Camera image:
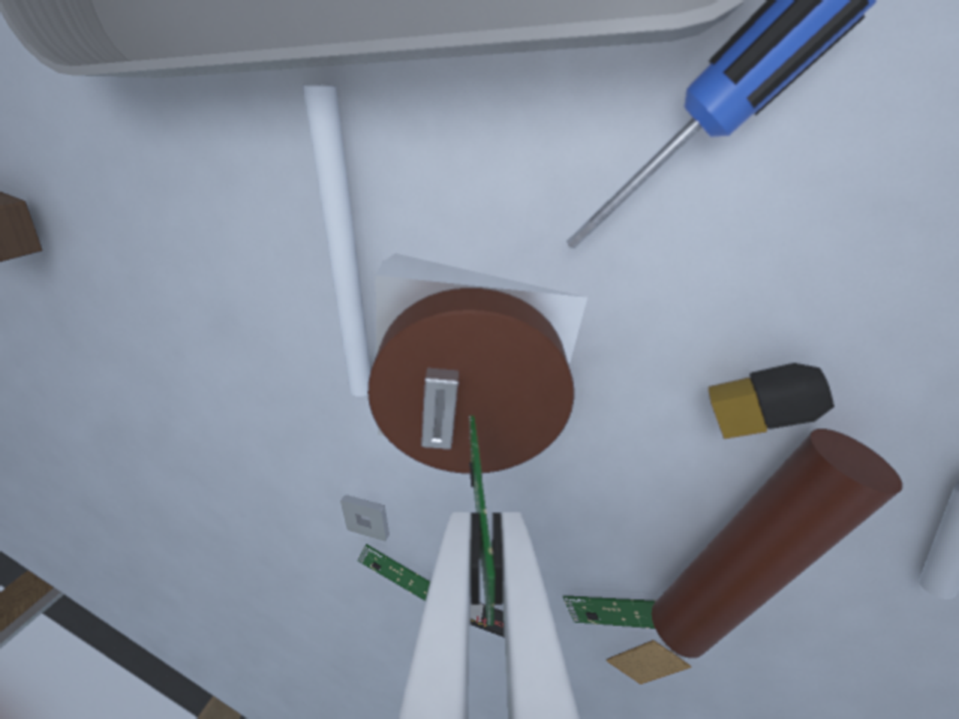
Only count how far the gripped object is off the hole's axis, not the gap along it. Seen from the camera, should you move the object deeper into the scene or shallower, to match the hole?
Shallower

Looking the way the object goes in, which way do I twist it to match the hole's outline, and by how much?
Clockwise, 7°

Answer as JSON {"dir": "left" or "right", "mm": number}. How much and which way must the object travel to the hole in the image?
{"dir": "left", "mm": 12.2}

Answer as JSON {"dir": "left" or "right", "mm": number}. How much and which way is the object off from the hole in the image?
{"dir": "right", "mm": 12.2}

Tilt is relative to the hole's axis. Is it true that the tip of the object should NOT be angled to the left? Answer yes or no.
yes
